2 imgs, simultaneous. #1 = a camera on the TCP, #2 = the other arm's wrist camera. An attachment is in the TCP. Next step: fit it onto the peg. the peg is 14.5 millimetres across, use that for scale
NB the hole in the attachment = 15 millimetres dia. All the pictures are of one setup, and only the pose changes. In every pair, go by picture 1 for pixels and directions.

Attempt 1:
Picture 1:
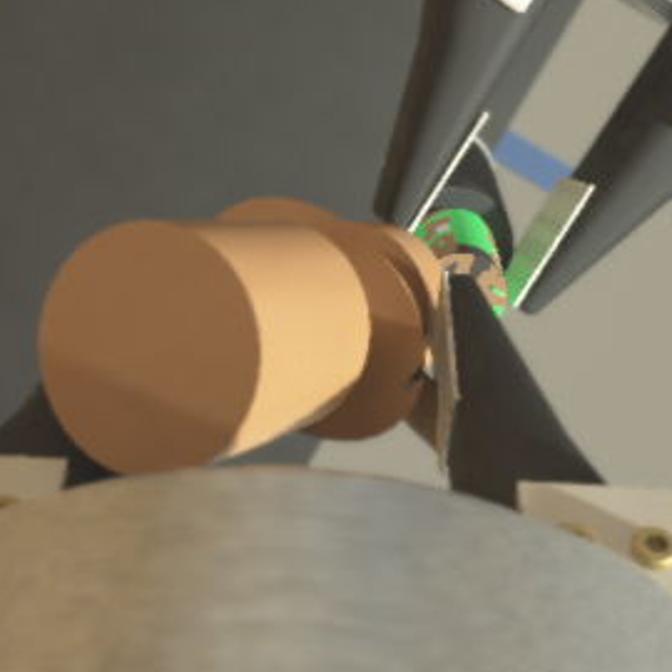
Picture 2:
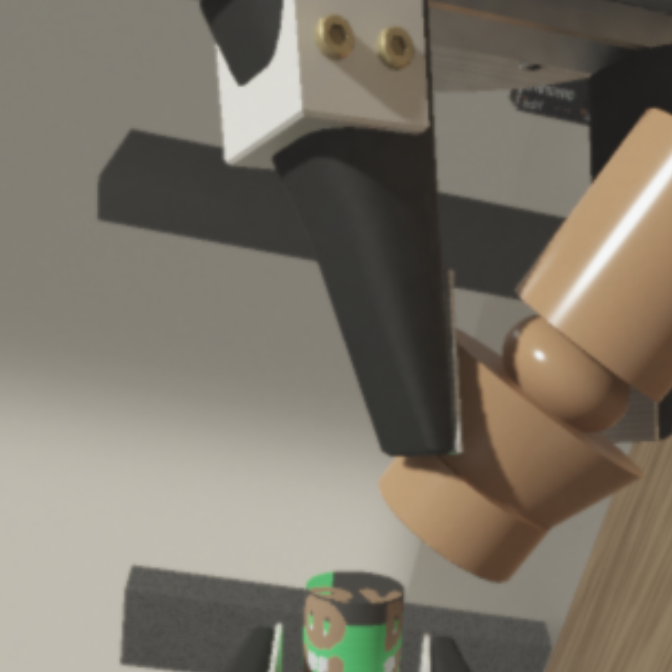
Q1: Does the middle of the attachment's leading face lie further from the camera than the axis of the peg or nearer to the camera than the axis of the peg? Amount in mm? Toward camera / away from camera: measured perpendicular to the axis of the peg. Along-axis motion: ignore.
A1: 4.3 mm nearer
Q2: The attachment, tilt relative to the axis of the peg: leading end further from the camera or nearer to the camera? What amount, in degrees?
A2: 26° further

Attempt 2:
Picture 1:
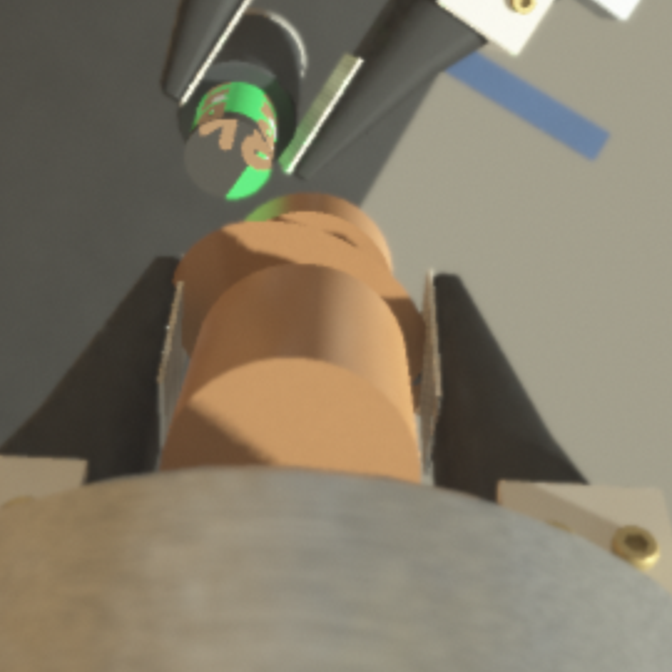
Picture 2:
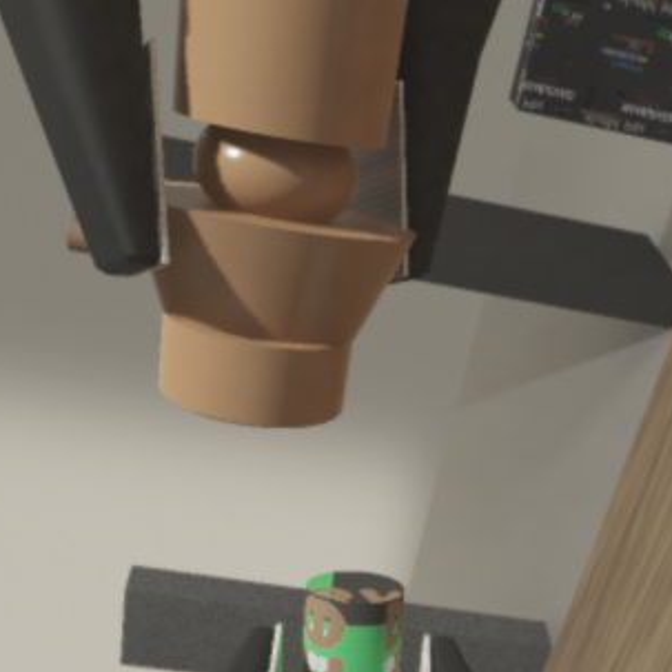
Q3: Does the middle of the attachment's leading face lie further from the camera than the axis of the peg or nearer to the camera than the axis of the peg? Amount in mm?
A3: 4.0 mm further
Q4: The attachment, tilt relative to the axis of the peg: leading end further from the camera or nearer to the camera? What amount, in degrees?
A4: 10° further

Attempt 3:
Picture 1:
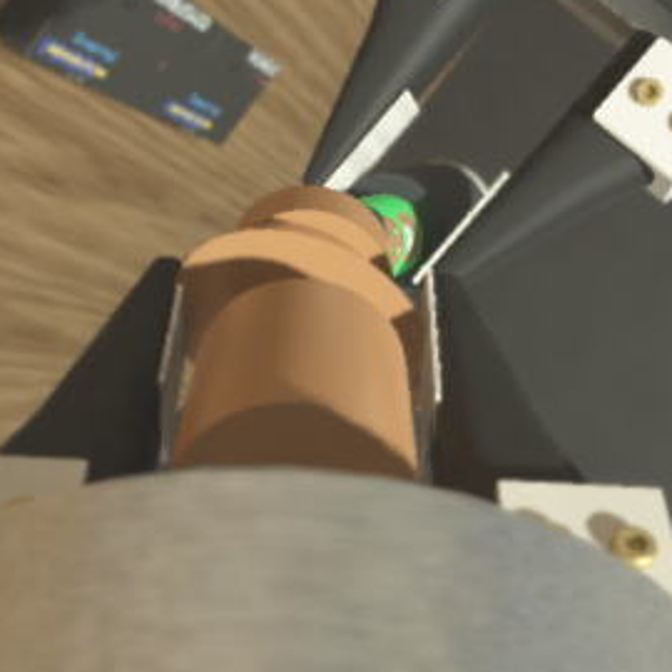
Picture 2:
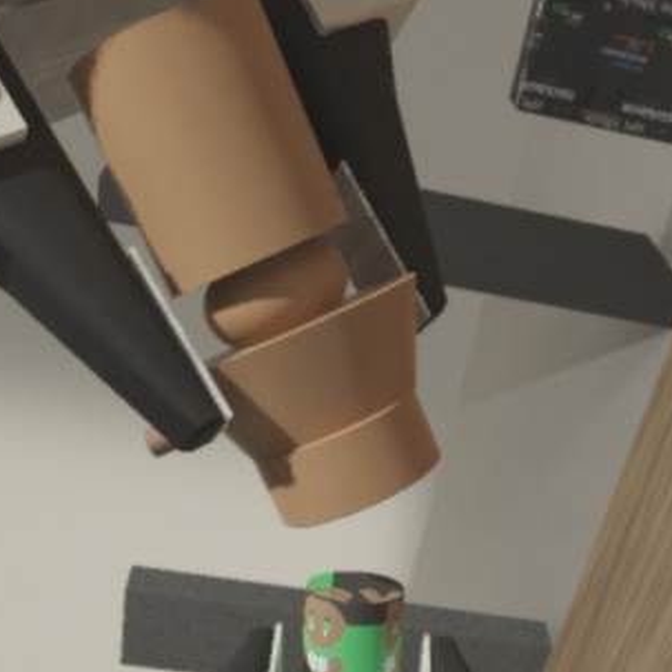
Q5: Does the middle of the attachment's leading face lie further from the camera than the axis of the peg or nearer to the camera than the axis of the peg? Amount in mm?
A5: 0.1 mm further
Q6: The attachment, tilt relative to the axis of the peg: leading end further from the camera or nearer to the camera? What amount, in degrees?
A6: 15° further

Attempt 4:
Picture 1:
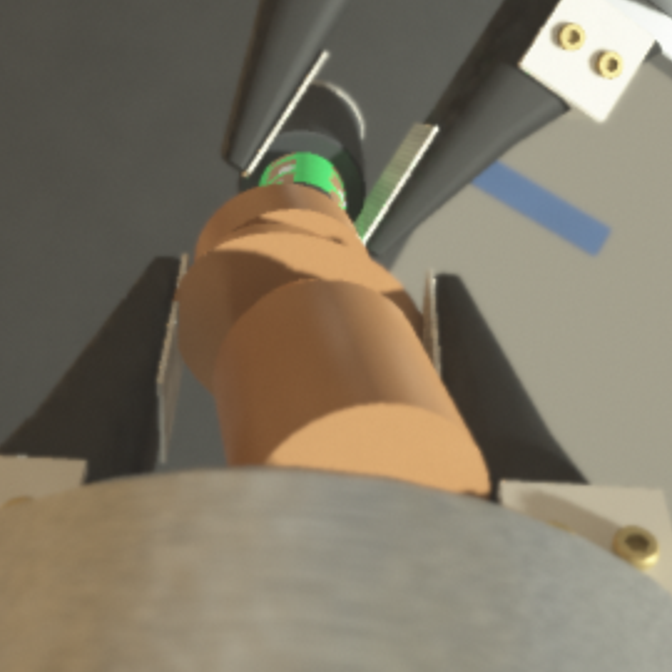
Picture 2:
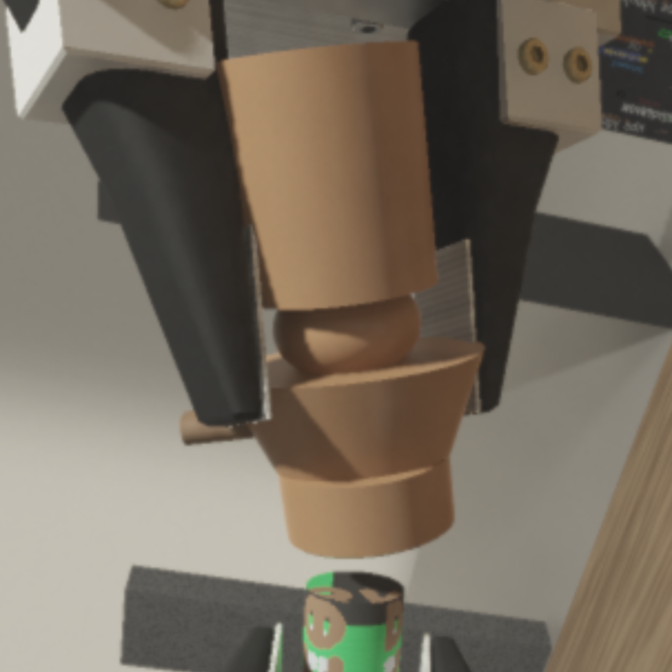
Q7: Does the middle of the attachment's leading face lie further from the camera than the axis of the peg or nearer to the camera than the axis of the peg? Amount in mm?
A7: 1.0 mm further

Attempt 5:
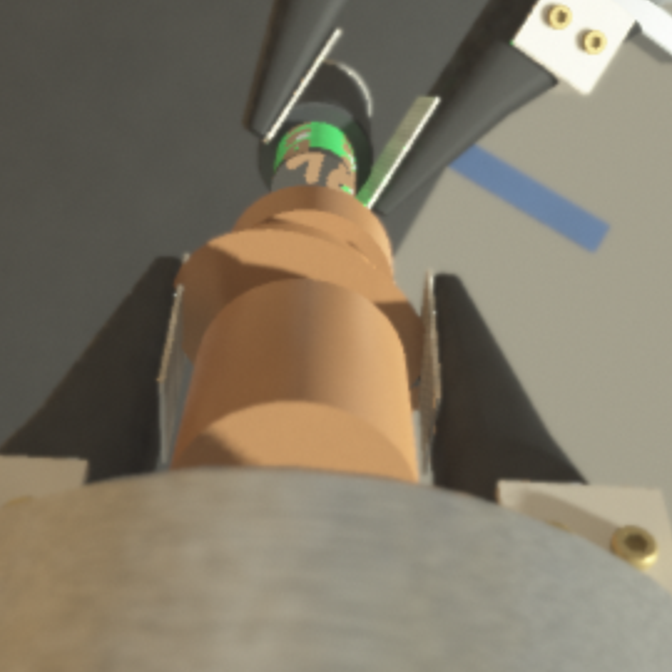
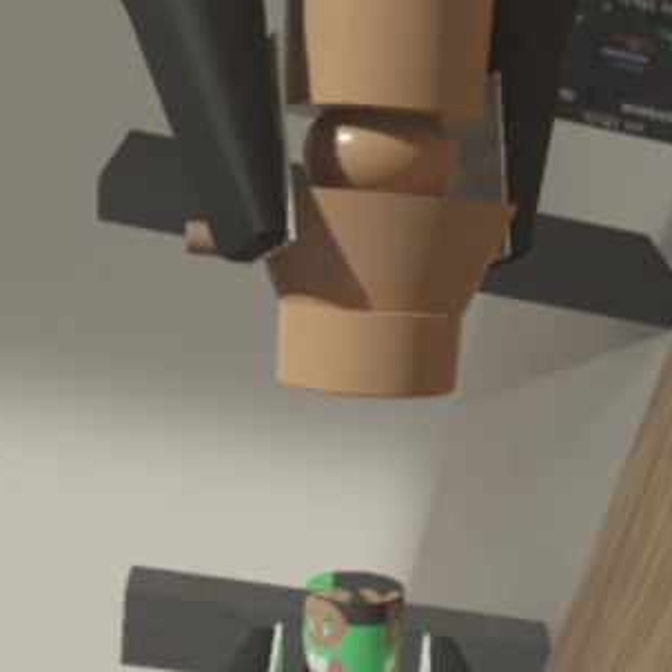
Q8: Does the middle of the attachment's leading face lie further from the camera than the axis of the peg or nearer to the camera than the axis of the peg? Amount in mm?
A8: 0.0 mm
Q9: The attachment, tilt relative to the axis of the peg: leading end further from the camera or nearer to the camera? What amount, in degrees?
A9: 0°
